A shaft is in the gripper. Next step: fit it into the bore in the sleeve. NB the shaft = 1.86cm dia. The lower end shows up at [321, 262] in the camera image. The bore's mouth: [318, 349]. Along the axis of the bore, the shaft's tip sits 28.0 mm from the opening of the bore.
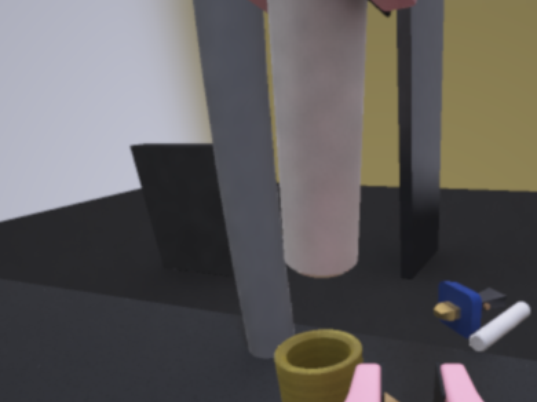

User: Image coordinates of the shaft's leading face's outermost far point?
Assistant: [320, 249]

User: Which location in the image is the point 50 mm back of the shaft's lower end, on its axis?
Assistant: [318, 30]

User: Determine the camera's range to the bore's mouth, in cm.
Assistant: 13.6 cm

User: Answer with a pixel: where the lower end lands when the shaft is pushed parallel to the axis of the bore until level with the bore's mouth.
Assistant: [331, 355]

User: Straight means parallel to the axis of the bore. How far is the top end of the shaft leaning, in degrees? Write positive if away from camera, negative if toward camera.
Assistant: -9.1°

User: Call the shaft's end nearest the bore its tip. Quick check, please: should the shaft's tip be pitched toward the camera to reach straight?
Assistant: Yes

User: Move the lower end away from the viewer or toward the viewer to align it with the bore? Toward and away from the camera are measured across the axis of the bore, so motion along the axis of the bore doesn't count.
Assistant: away

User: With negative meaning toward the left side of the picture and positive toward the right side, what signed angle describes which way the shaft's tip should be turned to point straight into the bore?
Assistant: +4.5°

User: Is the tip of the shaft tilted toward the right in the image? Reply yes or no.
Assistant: no
